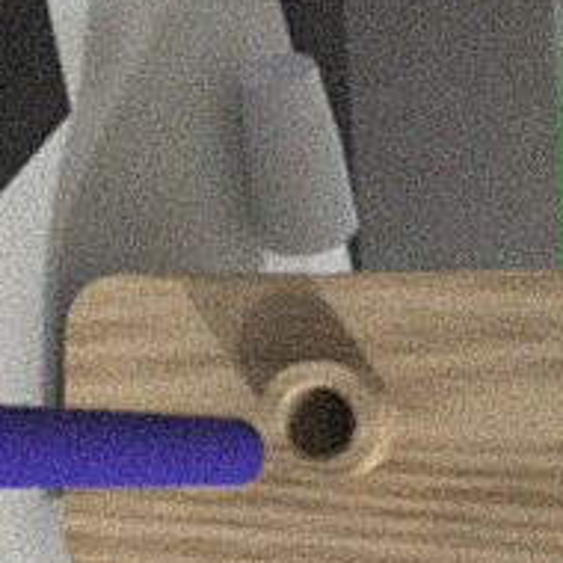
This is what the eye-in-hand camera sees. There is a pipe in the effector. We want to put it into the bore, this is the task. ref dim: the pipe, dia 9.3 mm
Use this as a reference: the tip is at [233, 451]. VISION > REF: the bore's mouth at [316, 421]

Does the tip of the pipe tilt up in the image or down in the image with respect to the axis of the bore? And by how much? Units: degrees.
5° down
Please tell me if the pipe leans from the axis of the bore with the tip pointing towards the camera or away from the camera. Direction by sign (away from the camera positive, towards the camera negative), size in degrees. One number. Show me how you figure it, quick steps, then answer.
If it were straight, the pipe would be seen about 19° from end-on
It's seen about 27° from end-on
Its tail end leans 27 - 19 = 8° away from the camera, so its tip points towards the camera
Final answer: -8
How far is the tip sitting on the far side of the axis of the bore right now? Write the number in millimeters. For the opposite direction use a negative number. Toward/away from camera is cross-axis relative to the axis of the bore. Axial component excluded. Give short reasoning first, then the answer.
Tip at [233, 451], bore at [316, 421]
Gap along the axis ≈ 28.6 mm
Pushed straight in, it lands at [297, 441]
Its miss has a component of 22.6 px away from the camera
Scale that way ≈ 6.6 px/mm
Offset = 22.6 / 6.6 = 3.4 mm
Final answer: +3.4
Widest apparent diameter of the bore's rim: 72 px
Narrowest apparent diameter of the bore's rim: 69 px
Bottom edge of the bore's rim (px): [322, 456]
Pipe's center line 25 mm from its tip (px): [138, 449]
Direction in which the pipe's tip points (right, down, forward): [0.62, 0.08, 0.78]
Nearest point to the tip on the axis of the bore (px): [254, 428]
